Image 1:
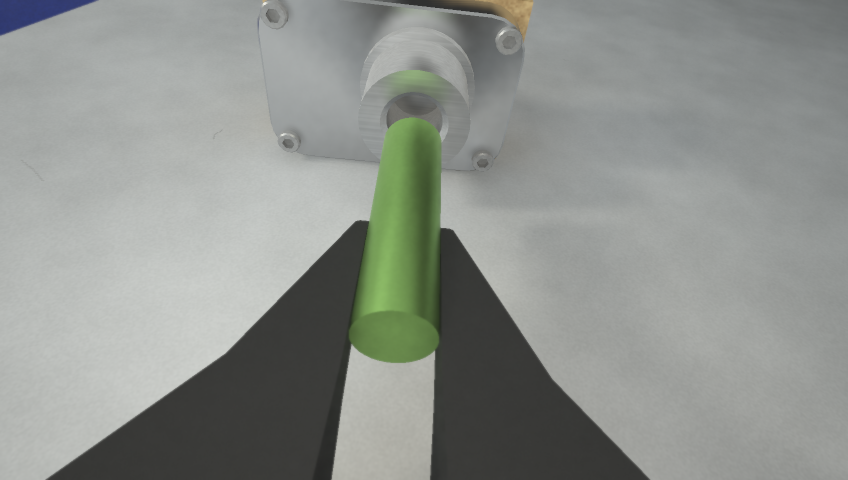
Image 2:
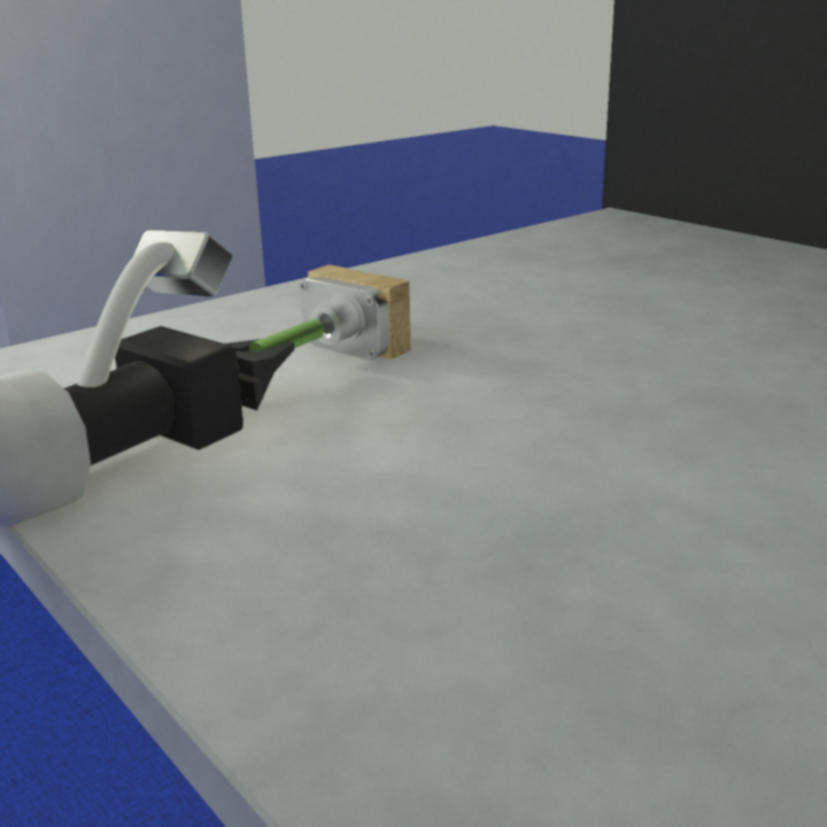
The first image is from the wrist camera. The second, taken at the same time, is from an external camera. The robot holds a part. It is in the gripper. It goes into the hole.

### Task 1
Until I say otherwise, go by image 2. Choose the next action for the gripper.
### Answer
It's lined up and straight, so push it straight in.

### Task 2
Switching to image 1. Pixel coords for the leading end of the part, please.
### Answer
x=412, y=143

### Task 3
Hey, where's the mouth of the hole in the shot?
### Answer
x=414, y=124

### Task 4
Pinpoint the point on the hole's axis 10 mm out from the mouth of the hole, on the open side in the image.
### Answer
x=412, y=146

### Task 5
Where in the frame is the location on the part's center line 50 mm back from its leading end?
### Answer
x=396, y=316

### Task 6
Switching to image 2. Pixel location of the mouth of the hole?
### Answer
x=325, y=325

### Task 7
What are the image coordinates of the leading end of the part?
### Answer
x=316, y=328

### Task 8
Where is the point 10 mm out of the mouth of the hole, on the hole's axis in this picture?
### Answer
x=315, y=329

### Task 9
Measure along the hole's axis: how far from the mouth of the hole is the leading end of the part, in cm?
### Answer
0.89 cm

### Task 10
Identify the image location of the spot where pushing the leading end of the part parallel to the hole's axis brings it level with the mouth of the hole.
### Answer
x=325, y=324

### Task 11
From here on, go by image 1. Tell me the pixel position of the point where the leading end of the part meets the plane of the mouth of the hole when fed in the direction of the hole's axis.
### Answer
x=414, y=124

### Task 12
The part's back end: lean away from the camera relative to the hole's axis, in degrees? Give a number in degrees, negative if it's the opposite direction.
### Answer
0

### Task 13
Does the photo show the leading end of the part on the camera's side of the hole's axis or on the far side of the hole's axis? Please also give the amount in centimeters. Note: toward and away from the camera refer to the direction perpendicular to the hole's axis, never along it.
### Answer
0.00 cm
